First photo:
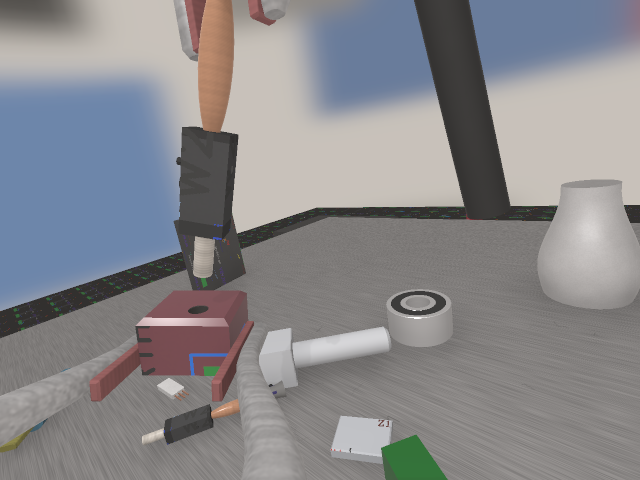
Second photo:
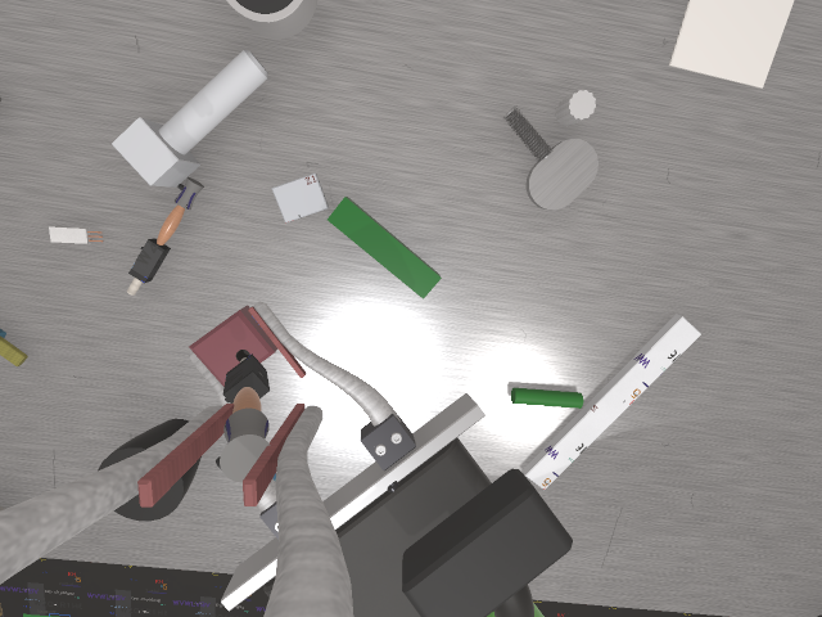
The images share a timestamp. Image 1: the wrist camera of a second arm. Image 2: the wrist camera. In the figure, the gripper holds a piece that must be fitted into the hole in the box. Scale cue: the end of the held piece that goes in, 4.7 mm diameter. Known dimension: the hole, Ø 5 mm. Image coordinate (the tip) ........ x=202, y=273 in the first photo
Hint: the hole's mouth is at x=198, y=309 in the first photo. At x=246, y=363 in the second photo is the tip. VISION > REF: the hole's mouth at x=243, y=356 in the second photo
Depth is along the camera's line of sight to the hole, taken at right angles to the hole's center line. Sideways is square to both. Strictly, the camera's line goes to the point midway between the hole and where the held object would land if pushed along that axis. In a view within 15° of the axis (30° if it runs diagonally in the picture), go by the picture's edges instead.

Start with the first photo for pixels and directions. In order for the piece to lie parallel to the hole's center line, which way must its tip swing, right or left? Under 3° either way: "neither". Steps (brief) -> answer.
Tip at x=202, y=273
50 mm back along its center line: x=216, y=58
If it were straight, that would be at x=184, y=60
The difference has a component of 30.5 px right
At about 4.98 px/mm, that's 30.5 / 4.98 = 6.1 mm
Its back end leans asin(6.1 / 50) = 7° that way, so its tip points left
Final answer: right

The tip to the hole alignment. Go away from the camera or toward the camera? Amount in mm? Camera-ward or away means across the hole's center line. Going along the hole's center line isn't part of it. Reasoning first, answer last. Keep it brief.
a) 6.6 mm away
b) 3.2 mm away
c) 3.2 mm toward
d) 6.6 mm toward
The first photo: tip at x=202, y=273, hole at x=198, y=309
The second photo: tip at x=246, y=363, hole at x=243, y=356
Let g be the gap along the axis, d the offset away from the first photo's camera, and s the offset to the right in the first photo
s ≈ 1.9 mm
In the first photo it looks 8.8 mm out along the axis: 0.91 g + 0.41 d = 8.8
In the second photo it looks 2.8 mm across the axis (right is positive): -0.98 d - 0.18 s = 2.8
Solving: g = 11.1 mm, d = -3.2 mm
Final answer: b

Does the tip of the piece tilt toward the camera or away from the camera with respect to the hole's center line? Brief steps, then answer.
If it were straight, the piece would be seen about 71° from end-on
It's seen about 62° from end-on
Its back end leans 71 - 62 = 9° toward the camera, so its tip points away from the camera
Final answer: away

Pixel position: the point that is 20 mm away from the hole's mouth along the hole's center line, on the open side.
x=191, y=238

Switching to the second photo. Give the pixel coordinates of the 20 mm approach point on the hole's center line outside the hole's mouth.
x=229, y=370

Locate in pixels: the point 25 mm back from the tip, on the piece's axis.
x=246, y=382

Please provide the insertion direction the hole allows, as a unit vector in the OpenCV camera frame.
[-0.16, -0.14, 0.98]

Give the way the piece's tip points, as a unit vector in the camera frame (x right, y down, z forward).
[-0.36, -0.12, 0.93]

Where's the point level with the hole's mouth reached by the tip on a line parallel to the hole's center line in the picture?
x=253, y=356

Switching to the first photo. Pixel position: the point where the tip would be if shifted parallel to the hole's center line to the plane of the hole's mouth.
x=206, y=313

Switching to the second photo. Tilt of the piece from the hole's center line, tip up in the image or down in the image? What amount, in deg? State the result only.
1° down

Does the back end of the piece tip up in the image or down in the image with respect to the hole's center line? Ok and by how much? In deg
1° up
